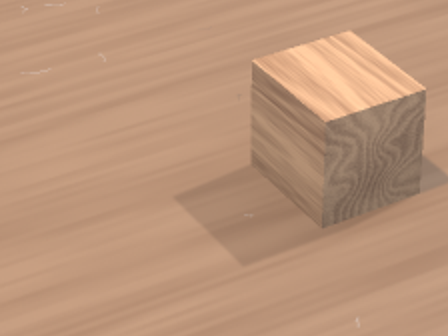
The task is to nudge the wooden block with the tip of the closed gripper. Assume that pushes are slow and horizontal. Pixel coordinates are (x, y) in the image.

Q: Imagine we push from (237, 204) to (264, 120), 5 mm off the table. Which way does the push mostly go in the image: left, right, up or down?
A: up

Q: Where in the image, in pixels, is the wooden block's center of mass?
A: (336, 127)

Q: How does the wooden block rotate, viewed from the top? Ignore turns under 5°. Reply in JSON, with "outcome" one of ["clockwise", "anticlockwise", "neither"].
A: {"outcome": "clockwise"}
